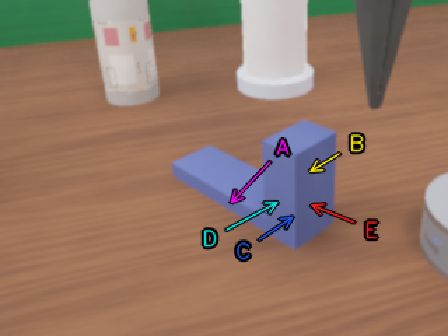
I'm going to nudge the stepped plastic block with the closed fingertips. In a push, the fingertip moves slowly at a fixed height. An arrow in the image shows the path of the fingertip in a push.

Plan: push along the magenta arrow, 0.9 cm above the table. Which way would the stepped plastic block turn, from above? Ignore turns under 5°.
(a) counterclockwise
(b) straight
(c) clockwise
a
